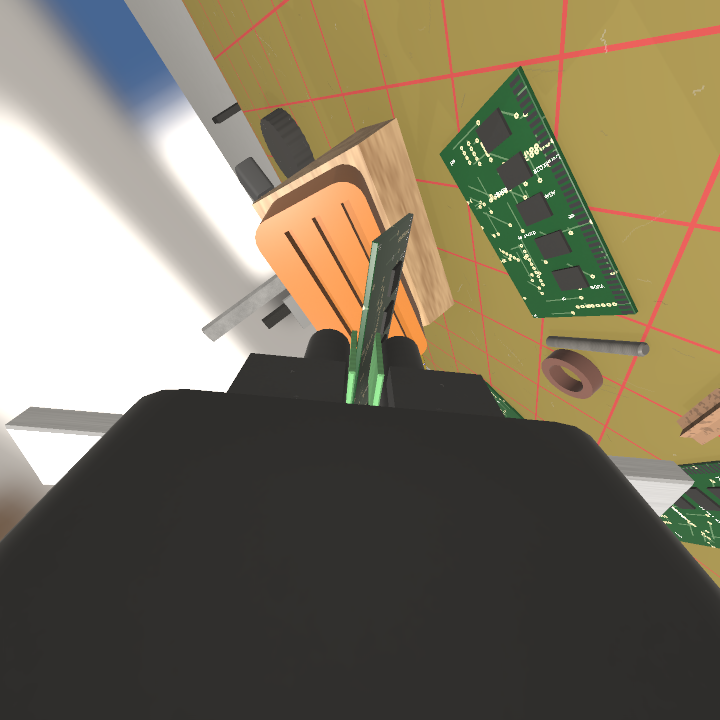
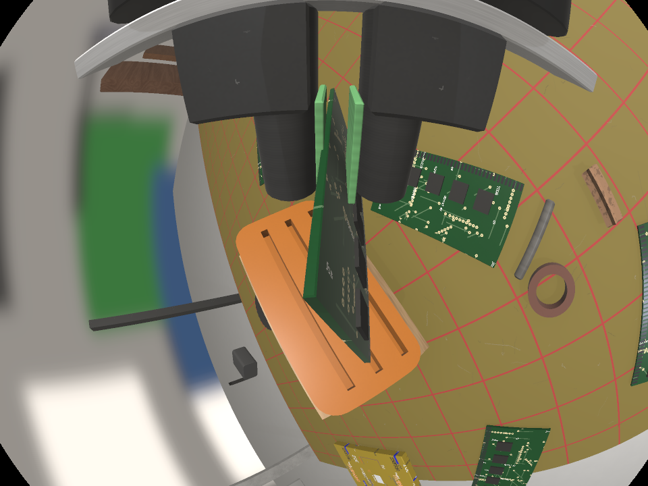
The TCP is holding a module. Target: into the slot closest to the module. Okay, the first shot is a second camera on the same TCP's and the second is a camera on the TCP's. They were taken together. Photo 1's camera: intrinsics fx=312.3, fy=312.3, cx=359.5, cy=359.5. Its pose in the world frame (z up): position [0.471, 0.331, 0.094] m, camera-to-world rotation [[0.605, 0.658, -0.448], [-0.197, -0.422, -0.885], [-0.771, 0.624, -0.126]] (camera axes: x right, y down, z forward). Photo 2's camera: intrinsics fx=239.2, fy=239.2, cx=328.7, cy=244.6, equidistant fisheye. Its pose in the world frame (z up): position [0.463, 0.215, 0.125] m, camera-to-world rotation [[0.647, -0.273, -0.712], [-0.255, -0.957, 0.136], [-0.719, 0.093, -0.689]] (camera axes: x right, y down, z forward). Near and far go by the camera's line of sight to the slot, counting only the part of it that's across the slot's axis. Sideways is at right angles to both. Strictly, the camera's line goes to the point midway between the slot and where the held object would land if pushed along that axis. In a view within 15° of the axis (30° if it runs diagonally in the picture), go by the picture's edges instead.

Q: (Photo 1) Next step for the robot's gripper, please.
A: Tilt the module's back end 16.8° right and 13.2° to the far side, pivoting on its leading end. Turn it 31.3° counterclockwise, as seen from its back end. Then guide it straight in.
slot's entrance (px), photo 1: (385, 287)
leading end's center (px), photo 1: (389, 321)
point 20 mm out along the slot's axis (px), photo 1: (388, 312)
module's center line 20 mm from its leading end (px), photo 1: (375, 345)
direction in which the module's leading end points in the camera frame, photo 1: [0.32, -0.52, 0.79]
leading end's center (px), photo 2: (363, 243)
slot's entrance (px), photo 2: (353, 275)
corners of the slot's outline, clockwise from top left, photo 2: (307, 211), (313, 209), (408, 351), (401, 356)
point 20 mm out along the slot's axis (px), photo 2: (360, 254)
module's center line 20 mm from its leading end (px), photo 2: (350, 201)
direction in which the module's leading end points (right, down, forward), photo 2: [0.29, 0.60, 0.75]
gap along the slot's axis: 27.2 mm
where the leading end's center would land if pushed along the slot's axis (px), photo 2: (353, 274)
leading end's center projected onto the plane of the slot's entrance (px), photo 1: (385, 286)

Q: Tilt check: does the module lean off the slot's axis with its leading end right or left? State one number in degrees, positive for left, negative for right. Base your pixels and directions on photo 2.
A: -21.3

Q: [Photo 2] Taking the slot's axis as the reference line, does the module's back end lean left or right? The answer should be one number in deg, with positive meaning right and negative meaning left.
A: -21.3
